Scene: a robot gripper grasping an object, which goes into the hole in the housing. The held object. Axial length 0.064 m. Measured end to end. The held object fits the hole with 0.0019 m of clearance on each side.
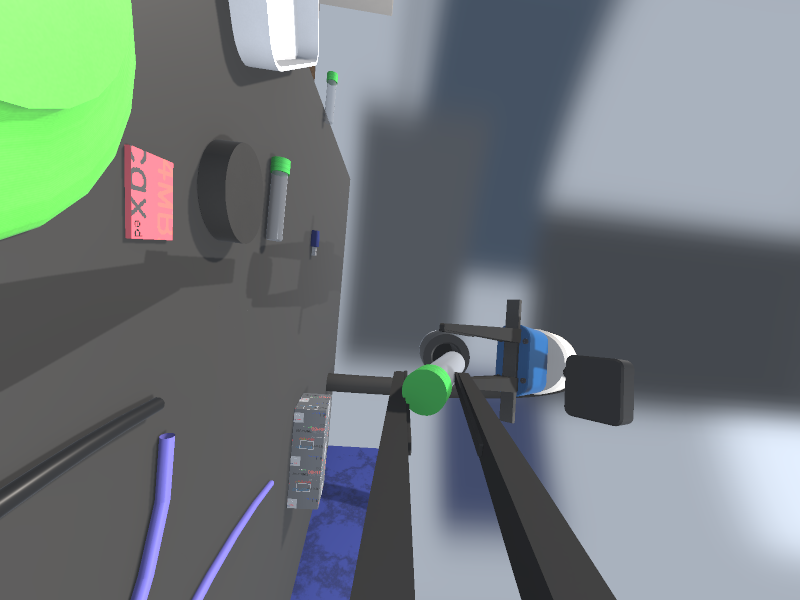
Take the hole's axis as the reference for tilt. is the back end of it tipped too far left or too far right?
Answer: left

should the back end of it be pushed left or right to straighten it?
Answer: right

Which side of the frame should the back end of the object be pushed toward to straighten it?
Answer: Right
